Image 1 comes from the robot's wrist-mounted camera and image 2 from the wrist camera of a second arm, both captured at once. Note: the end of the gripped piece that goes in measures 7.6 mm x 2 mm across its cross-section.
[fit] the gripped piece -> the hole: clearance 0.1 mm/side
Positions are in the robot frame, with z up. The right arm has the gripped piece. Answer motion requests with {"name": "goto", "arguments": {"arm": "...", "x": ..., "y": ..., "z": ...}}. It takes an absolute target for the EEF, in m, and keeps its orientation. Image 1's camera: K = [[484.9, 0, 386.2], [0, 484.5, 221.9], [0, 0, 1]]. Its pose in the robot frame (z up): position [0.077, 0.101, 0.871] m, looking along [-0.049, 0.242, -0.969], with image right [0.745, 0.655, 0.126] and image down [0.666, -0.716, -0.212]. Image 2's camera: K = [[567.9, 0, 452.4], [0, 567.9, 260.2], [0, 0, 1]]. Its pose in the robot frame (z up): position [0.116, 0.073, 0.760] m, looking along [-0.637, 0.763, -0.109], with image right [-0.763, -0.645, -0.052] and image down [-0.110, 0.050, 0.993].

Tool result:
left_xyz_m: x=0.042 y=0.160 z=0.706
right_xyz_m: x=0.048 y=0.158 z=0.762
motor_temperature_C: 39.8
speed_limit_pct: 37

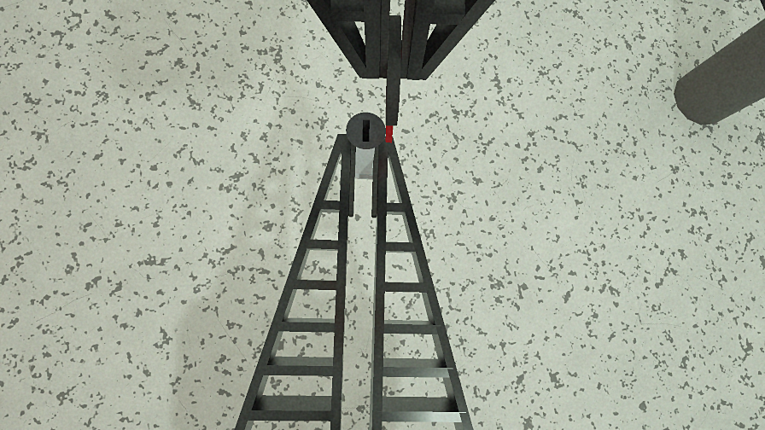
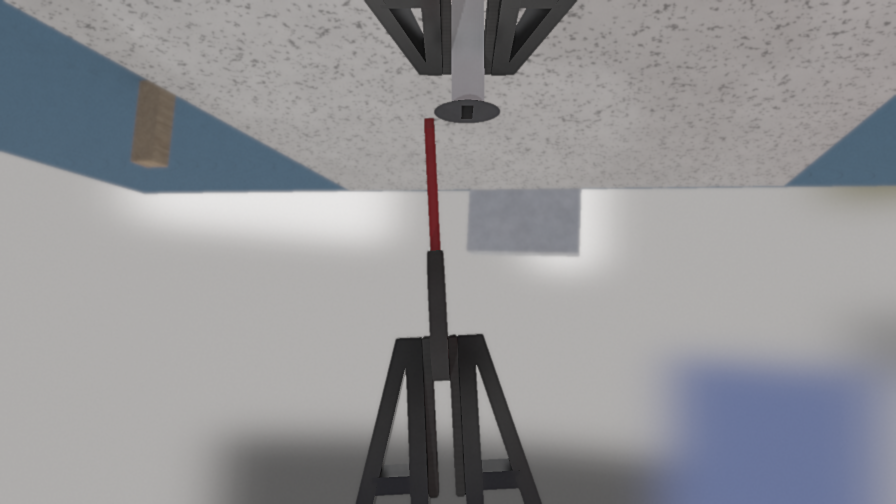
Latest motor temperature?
39.8 C
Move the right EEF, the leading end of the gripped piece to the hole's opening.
{"name": "goto", "arguments": {"arm": "right", "x": 0.041, "y": 0.155, "z": 0.759}}
